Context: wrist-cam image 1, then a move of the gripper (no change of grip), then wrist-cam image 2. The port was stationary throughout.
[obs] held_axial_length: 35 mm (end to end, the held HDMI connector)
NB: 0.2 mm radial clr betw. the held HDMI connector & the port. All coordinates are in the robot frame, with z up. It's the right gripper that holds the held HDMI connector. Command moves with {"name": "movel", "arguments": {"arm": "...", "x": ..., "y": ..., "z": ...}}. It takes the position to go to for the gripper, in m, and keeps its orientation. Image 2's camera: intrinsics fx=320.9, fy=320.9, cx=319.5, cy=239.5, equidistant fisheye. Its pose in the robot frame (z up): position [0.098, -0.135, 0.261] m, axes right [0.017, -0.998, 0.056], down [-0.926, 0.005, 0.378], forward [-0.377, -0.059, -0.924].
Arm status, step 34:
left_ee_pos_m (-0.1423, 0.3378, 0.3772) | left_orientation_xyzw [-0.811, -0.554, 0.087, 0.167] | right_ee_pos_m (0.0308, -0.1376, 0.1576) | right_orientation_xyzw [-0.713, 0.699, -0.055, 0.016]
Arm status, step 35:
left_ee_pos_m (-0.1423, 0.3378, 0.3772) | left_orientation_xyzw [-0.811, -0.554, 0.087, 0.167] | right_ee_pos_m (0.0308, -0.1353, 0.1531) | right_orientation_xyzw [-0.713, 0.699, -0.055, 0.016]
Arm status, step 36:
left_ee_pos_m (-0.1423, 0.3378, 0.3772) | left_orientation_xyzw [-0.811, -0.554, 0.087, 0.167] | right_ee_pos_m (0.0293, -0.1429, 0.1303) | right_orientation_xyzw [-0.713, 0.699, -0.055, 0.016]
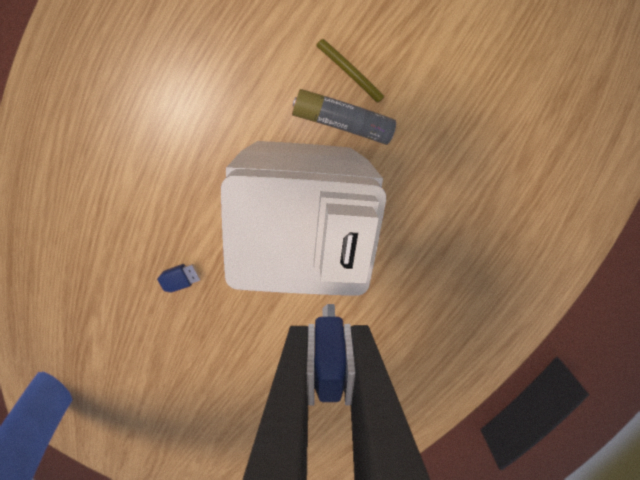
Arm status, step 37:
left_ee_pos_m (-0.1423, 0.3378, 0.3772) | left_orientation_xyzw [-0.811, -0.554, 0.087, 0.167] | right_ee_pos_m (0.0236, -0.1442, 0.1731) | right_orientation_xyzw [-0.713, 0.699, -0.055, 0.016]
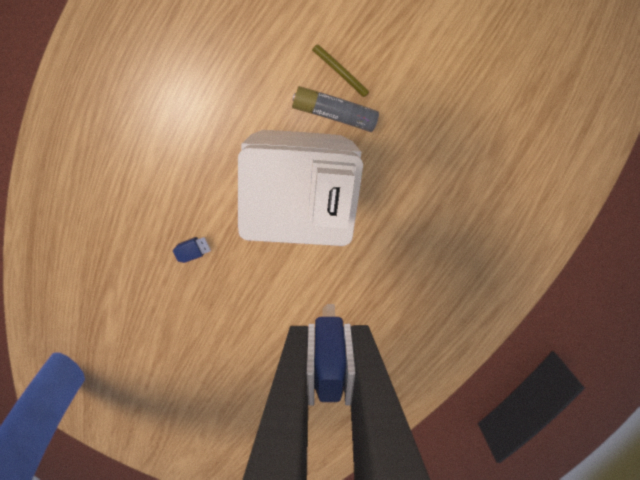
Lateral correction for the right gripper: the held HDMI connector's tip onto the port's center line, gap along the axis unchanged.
{"name": "movel", "arguments": {"arm": "right", "x": 0.0536, "y": -0.1487, "z": 0.1759}}
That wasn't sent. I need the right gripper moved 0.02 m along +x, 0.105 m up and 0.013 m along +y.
{"name": "movel", "arguments": {"arm": "right", "x": 0.0436, "y": -0.1312, "z": 0.2781}}
